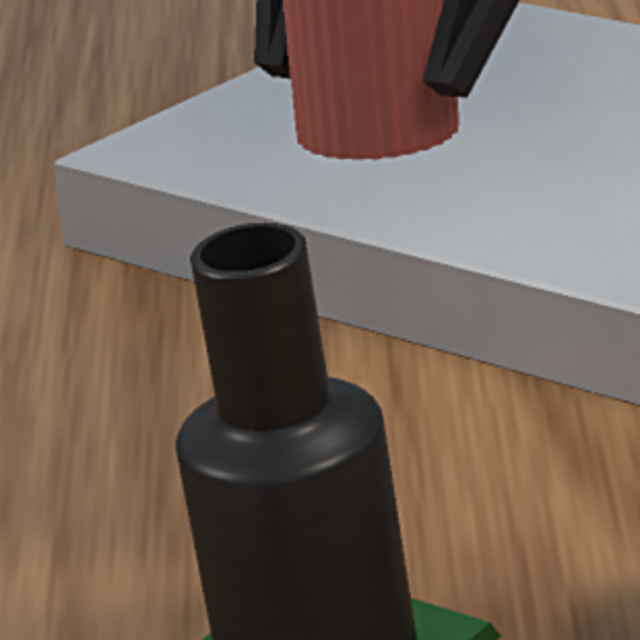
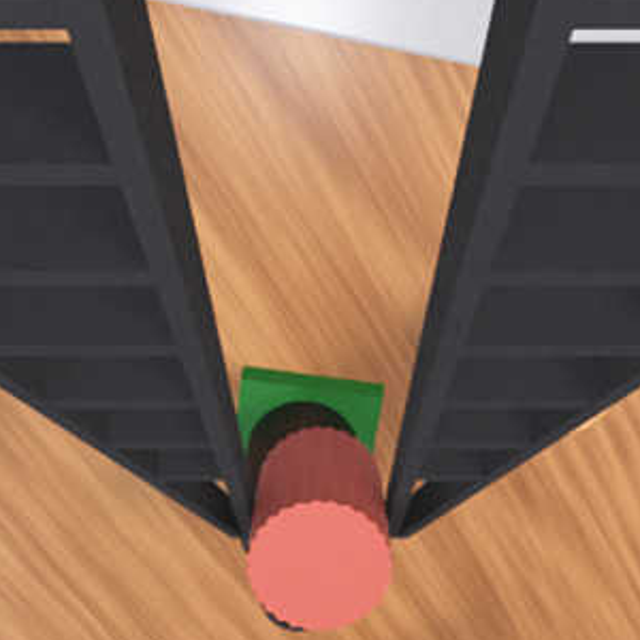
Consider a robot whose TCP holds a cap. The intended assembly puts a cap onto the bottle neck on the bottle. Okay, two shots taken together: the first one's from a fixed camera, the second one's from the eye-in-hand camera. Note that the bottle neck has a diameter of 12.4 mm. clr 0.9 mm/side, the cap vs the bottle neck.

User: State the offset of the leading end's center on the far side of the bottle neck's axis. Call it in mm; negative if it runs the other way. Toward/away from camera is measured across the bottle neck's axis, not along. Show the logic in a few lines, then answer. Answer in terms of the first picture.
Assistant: The first picture: leading end at (378, 131), bottle neck at (247, 248)
The second picture: leading end at (320, 485), bottle neck at (299, 602)
Let g be the gap along the axis, d the offset away from the first picture's camera, and s the offset to the right in the first picture
s ≈ 15.7 mm
In the first picture it looks 10.1 mm out along the axis: 0.89 g + 0.45 d - 0.01 s = 10.1
In the second picture it looks -16.9 mm out along the axis: 0.59 g - 0.65 d - 0.48 s = -16.9
Solving: g = 2.9 mm, d = 17.0 mm
Answer: 17.0
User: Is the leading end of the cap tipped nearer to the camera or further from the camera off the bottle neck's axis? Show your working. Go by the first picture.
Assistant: Leading end at (378, 131)
10 mm back along its center line: (370, 43)
If it were straight, that would be at (365, 47)
The difference has a component of 3.7 px further from the camera
At about 3.75 px/mm, that's 3.7 / 3.75 = 1.0 mm
Its rear end leans asin(1.0 / 10) = 6° that way, so its leading end points nearer to the camera
Answer: nearer
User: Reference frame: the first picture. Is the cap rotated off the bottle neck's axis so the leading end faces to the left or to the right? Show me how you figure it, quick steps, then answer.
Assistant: Leading end at (378, 131)
10 mm back along its center line: (370, 43)
If it were straight, that would be at (365, 47)
The difference has a component of 5.6 px to the right
At about 9.31 px/mm, that's 5.6 / 9.31 = 0.6 mm
Its rear end leans asin(0.6 / 10) = 3° that way, so its leading end points to the left
Answer: left
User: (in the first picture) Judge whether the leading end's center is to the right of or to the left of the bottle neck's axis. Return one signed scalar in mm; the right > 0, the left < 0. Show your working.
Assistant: Leading end at (378, 131), bottle neck at (247, 248)
Gap along the axis ≈ 2.9 mm
Pushed straight on, it lands at (381, 156)
Its miss has a component of 146.7 px to the right
Scale that way ≈ 9.32 px/mm
Offset = 146.7 / 9.32 = 15.7 mm
Answer: 15.7
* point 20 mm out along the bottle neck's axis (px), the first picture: (217, 75)
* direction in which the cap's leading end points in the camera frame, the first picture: [0.09, 0.90, 0.43]
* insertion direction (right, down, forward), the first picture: [0.15, 0.84, 0.52]
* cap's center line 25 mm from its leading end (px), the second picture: (319, 564)
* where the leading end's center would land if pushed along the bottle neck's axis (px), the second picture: (320, 476)
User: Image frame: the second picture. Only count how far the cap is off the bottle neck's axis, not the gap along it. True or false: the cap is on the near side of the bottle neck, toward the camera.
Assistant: True
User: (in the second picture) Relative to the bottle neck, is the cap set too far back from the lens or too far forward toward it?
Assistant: Too far forward toward the lens, 23.1 mm.
